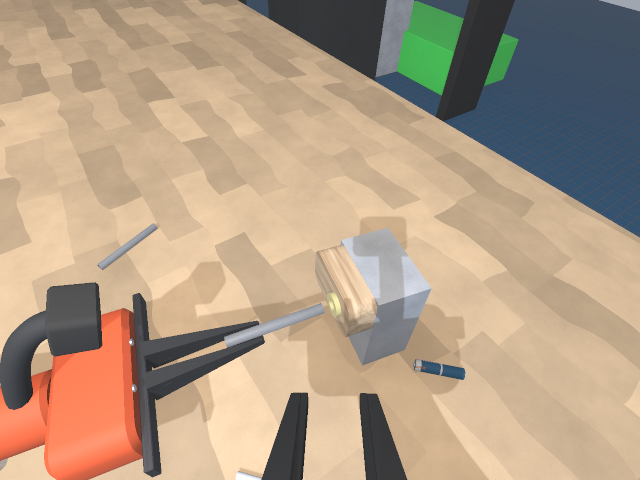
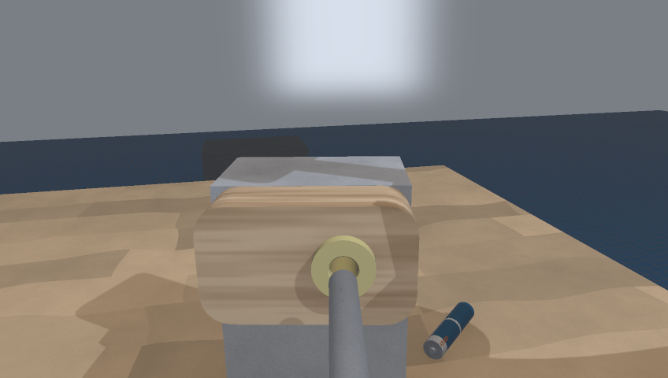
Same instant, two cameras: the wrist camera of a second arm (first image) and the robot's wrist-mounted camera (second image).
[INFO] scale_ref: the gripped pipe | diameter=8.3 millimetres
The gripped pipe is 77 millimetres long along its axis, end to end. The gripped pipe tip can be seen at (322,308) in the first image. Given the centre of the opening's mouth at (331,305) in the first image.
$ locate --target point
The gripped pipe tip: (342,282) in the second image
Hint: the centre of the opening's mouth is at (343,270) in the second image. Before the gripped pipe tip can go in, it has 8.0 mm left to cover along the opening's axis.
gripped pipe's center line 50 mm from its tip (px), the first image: (261,329)
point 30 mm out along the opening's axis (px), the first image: (295,316)
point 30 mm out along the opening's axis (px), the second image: (341,323)
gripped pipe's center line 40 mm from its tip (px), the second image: (348,368)
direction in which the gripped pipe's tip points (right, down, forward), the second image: [-0.01, -0.29, 0.96]
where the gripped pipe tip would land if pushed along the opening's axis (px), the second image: (343,270)
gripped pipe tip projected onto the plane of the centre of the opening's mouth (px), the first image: (331,305)
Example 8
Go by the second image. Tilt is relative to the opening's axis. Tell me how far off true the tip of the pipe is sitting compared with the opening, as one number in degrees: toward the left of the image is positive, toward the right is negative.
3°
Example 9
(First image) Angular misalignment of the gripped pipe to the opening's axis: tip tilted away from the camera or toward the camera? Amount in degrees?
away, 1°
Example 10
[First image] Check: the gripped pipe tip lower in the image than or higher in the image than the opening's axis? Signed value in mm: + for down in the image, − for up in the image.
-0.1
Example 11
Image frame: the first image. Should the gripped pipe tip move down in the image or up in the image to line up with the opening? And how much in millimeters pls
down, 0.1 mm
